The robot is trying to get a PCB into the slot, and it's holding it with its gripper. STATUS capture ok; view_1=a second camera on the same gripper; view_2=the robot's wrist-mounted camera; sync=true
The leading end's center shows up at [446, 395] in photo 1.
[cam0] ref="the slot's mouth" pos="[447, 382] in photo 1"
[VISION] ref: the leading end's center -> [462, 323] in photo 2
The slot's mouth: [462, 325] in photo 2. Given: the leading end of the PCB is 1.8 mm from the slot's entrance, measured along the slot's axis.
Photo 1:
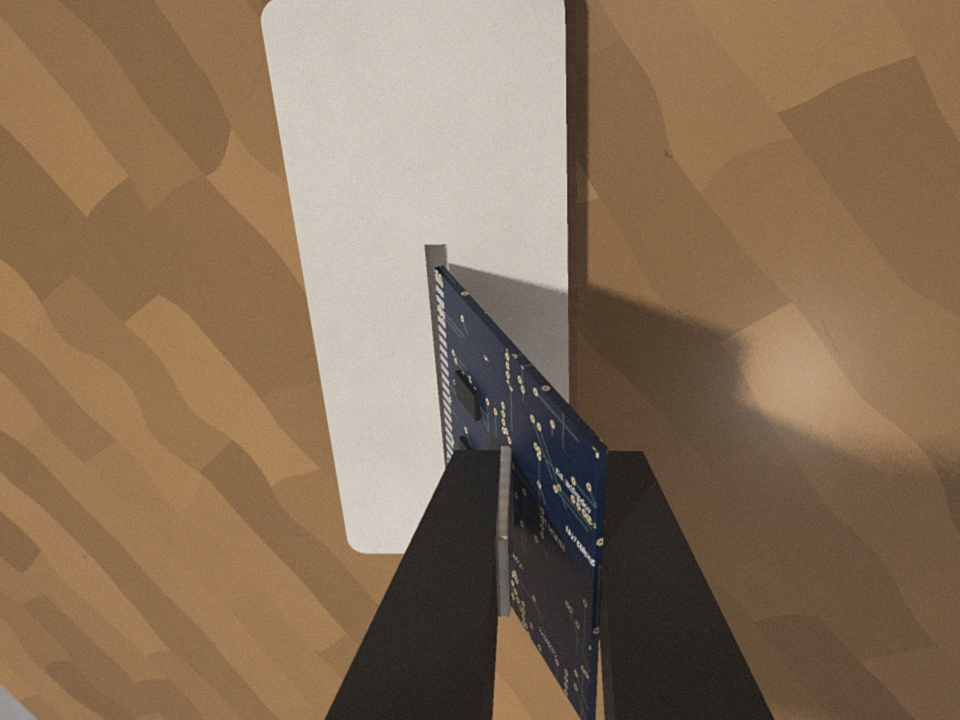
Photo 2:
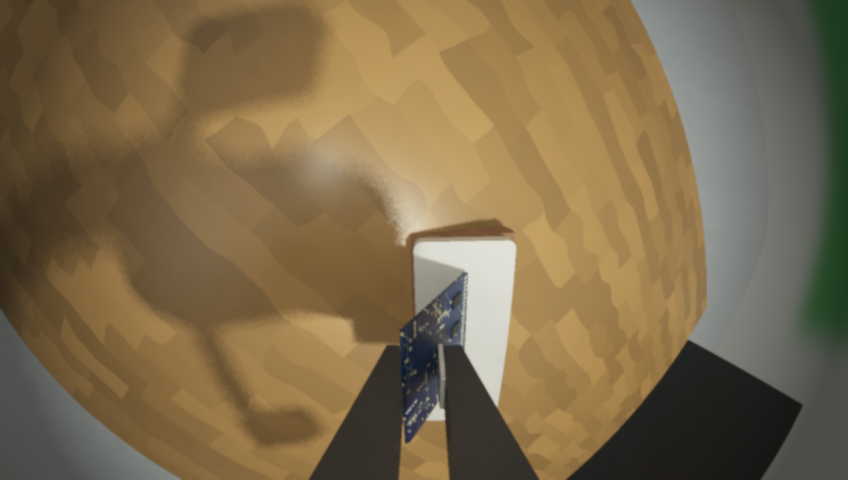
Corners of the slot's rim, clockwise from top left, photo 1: [424, 244], [446, 244], [467, 499], [448, 499]
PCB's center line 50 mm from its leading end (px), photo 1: [571, 568]
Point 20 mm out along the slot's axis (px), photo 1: [437, 445]
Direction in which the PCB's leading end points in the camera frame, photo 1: [-0.39, -0.48, 0.79]
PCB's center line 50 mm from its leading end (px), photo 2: [414, 384]
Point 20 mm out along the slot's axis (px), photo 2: [467, 348]
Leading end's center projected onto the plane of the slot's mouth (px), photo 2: [462, 321]
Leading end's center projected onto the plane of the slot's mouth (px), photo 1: [447, 390]
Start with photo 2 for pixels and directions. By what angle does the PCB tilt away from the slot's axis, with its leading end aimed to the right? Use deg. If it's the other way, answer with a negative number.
25
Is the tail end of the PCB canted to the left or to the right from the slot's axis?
Left
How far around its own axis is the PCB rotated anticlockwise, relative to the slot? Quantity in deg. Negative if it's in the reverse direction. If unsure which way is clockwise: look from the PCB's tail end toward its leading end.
-1
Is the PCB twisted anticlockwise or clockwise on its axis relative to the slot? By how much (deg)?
Clockwise, 1°
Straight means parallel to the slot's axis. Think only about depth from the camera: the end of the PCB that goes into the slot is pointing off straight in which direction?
Away from the camera
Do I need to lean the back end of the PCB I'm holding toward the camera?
No.
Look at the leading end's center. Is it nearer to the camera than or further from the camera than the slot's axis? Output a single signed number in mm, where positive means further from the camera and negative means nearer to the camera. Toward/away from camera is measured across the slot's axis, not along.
-1.8
